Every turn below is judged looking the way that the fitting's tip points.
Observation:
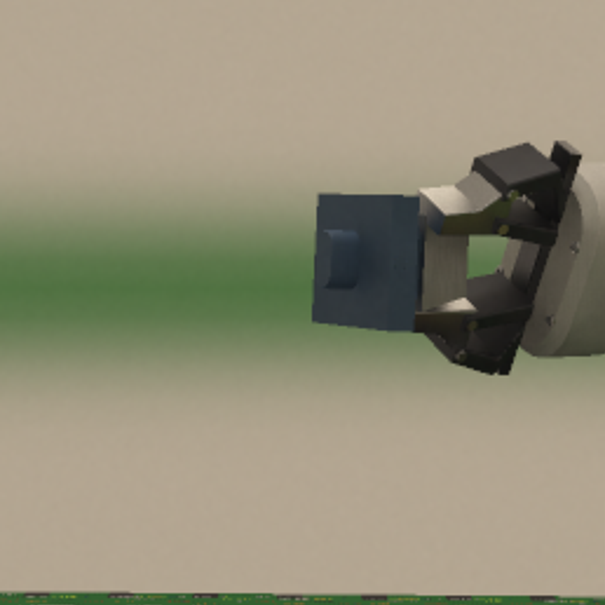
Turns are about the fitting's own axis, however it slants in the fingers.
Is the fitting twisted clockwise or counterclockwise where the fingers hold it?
clockwise

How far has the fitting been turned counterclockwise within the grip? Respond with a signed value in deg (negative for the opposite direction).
-27
